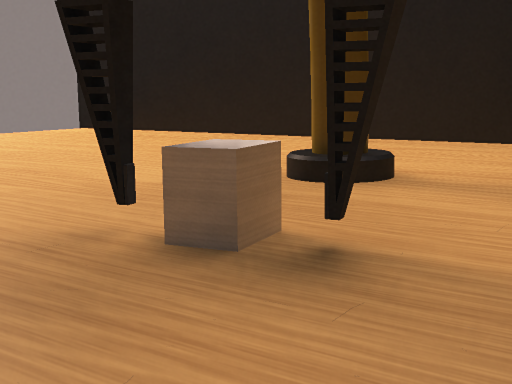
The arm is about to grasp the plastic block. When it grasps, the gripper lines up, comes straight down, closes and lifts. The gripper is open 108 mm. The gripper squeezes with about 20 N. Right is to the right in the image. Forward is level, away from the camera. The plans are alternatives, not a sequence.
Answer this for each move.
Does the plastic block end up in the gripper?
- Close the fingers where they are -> Yes
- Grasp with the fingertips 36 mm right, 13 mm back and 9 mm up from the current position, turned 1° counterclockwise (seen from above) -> No
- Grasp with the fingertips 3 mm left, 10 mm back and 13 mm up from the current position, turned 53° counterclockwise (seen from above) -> No
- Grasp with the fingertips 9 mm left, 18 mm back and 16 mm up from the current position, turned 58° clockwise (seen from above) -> No
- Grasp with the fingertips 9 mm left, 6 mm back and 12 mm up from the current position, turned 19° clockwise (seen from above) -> Yes
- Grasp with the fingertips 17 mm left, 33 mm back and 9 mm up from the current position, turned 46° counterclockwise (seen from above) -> No
